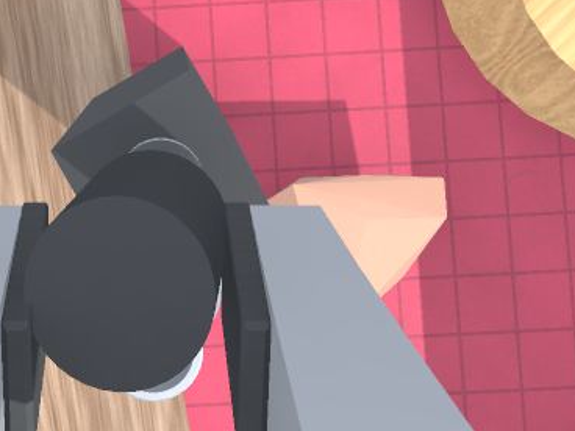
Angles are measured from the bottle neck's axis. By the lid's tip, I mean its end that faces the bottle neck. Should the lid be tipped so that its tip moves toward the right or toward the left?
Its tip should move toward the left.
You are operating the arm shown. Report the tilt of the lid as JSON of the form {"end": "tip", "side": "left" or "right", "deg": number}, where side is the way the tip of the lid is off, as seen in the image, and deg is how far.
{"end": "tip", "side": "right", "deg": 6}
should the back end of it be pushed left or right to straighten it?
right
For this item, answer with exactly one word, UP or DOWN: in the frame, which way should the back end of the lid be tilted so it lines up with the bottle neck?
UP
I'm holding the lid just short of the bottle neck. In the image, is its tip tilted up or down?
Up
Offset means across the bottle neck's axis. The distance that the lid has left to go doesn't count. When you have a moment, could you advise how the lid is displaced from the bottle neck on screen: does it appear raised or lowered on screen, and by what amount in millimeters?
Raised, 13.3 mm
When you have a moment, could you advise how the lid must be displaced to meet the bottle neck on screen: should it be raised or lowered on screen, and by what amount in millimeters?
Lowered, 13.3 mm
